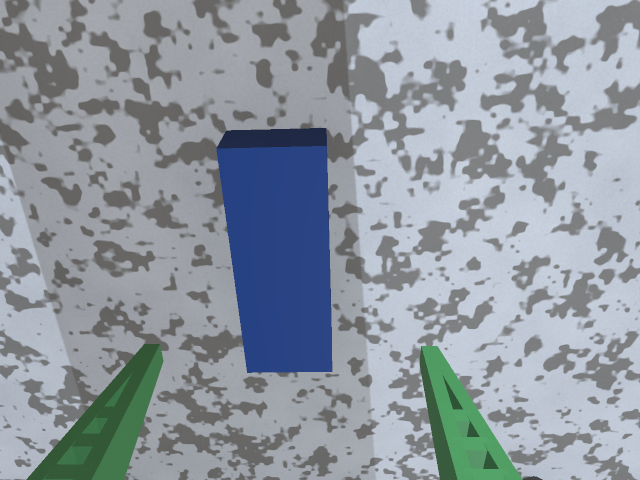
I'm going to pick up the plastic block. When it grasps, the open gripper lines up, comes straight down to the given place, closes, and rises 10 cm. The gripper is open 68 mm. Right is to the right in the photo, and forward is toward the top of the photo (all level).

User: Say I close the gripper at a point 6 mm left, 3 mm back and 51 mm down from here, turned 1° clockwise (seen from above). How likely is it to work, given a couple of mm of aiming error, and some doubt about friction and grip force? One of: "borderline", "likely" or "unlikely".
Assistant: likely
